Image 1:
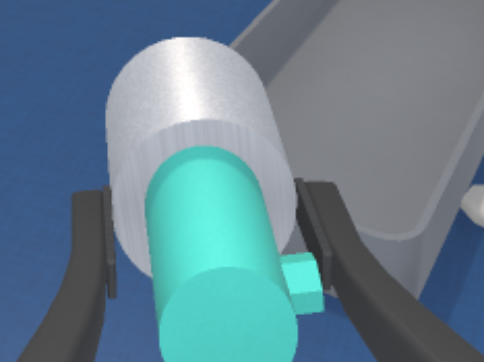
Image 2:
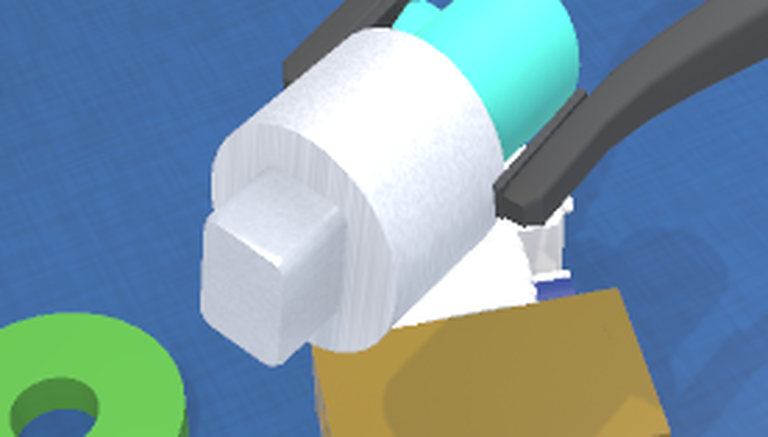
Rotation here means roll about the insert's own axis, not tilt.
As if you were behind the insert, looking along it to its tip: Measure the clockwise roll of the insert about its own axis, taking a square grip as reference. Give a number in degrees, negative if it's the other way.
-6.3
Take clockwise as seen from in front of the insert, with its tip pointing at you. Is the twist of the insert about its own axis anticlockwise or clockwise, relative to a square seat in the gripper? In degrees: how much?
6.3° clockwise
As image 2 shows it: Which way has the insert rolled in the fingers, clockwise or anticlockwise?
Clockwise
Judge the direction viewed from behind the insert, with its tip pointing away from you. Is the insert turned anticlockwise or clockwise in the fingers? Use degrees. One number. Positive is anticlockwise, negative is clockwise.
+6.3
